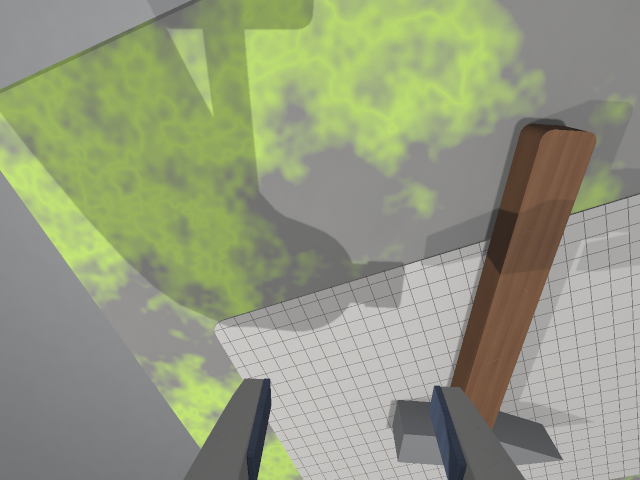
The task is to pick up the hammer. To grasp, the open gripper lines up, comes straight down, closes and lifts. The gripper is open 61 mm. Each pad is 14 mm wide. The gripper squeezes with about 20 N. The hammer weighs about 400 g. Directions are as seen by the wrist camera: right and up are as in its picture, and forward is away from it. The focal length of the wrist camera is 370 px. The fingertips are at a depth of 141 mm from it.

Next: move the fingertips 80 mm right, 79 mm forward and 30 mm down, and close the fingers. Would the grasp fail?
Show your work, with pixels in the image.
Open fingertips: (422, 387) and (525, 391)
Their height above the table: 8 mm
Way in: clear.
The fingers overlap it by 10 mm from their tips.
Width at the pads: 22 mm
Once gripped, the pads press on it head-on.
Weight: about 400 g
Center of mass: (463, 422), 23 mm horizontally from the middle of where it's gripped
The pads can hold that.
Answer: No.
